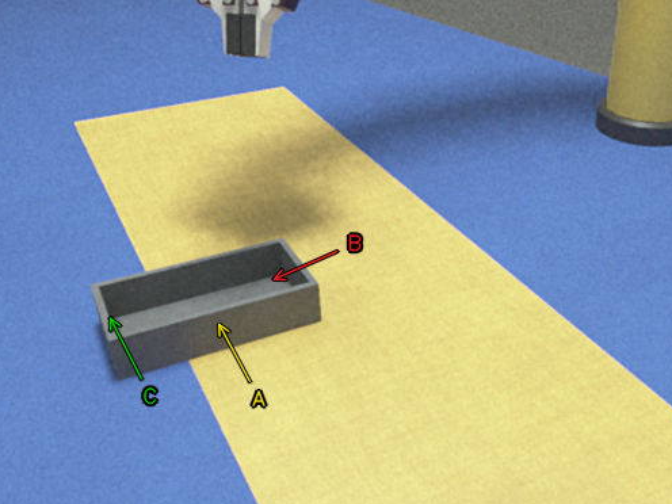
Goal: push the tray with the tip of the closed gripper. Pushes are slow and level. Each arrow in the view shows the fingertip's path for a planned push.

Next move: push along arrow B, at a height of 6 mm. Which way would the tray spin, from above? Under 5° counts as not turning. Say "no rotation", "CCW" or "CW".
no rotation
